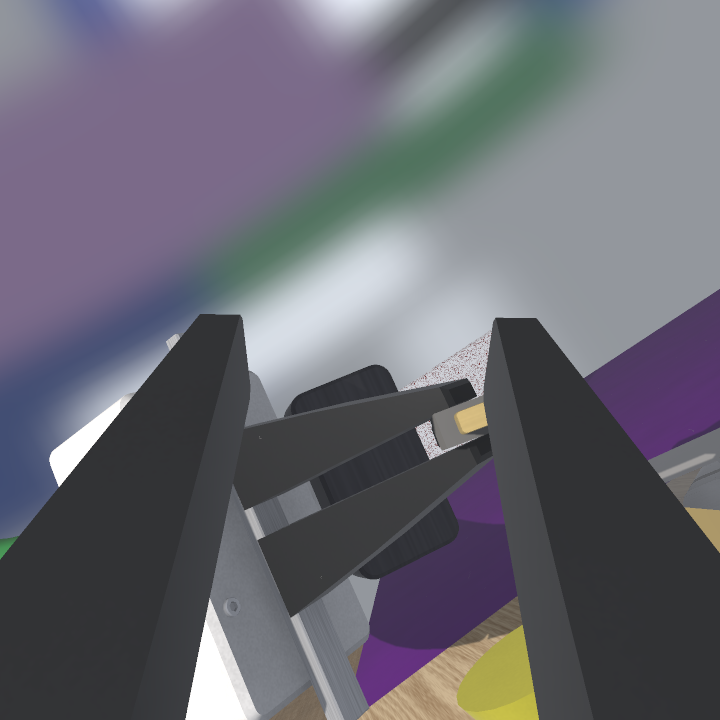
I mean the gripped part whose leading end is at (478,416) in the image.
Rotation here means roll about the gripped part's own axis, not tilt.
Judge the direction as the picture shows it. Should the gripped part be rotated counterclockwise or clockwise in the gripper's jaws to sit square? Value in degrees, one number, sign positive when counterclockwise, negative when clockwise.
4
